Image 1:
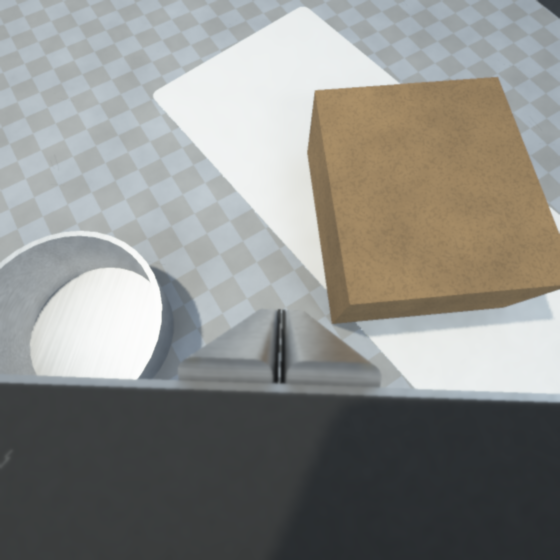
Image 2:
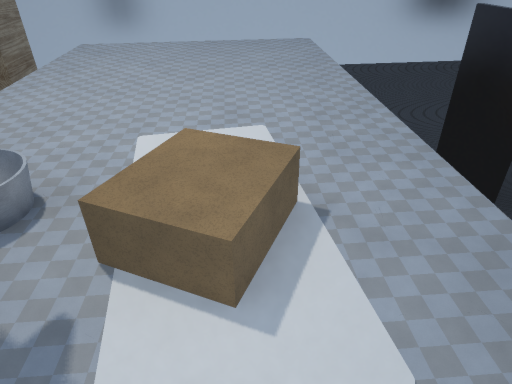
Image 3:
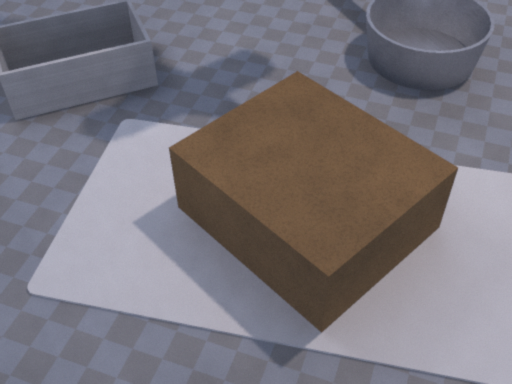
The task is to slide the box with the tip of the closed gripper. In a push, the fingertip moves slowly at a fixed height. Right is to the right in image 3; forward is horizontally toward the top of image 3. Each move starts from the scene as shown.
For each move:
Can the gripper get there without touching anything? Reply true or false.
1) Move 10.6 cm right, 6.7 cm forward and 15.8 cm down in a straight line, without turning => false
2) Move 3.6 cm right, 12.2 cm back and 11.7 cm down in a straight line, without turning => false
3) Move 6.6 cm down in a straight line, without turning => true
